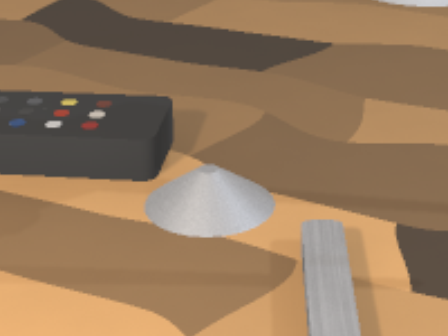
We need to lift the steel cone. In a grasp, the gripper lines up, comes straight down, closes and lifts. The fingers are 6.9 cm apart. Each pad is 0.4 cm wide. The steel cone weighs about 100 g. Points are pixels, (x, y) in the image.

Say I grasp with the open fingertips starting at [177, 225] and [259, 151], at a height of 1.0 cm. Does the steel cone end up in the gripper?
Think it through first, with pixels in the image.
Way in: clear.
The fingers overlap it by 0.5 cm from their tips.
They meet a corner or a slope.
That's too steep for friction to hold.
Answer: No.
